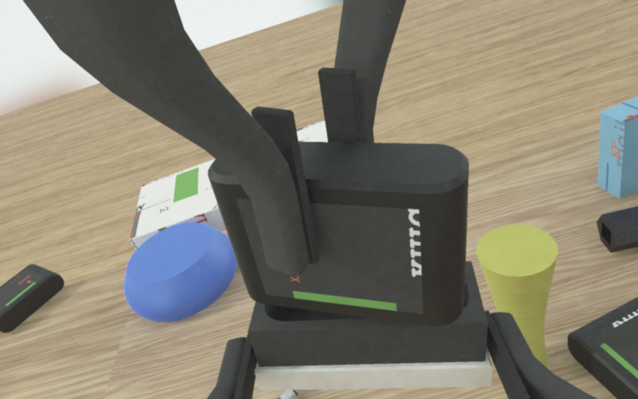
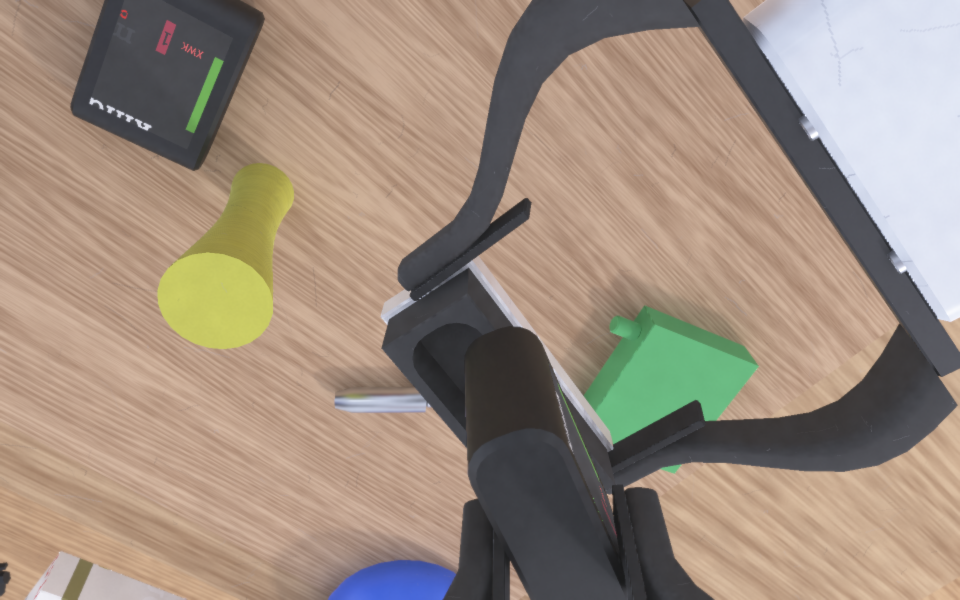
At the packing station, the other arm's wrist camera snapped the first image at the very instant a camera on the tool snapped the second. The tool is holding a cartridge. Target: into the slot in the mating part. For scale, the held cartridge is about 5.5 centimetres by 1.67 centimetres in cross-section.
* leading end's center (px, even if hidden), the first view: (351,292)
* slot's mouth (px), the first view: (363,294)
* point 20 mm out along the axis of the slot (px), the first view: (356,237)
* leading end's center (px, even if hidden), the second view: (539,433)
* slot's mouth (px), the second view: (503,421)
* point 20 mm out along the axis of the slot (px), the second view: (506,476)
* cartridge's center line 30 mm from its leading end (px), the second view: (557,527)
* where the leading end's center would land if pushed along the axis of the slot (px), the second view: (536,412)
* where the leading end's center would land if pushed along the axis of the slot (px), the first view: (354,315)
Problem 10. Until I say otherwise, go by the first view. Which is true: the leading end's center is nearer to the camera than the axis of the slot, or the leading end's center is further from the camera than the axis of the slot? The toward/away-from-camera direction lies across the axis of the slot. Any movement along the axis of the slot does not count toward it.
nearer
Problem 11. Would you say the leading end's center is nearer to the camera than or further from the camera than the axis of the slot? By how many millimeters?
nearer, 7.2 mm
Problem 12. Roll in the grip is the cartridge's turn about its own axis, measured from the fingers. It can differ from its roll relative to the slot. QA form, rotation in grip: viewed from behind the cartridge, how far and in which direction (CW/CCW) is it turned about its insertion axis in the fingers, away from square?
16.1° CCW
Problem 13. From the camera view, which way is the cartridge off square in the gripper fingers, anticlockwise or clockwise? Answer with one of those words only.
anticlockwise
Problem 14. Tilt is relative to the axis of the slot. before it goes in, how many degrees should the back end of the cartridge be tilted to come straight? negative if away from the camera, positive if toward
-2.7°
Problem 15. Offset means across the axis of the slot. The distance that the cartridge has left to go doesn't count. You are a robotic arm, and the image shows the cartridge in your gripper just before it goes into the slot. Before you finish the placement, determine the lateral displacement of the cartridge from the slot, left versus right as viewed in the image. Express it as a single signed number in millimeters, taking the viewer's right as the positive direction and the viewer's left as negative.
-3.1 mm
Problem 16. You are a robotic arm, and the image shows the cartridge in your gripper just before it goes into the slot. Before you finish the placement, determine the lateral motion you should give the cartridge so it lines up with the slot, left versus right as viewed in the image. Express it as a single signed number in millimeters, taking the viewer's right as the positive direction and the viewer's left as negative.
+3.1 mm
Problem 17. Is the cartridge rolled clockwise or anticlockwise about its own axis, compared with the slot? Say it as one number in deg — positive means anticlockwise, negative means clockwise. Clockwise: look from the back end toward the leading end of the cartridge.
-12.3
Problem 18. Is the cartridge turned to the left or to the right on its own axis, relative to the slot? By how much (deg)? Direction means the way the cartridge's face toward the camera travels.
left, 12.3°
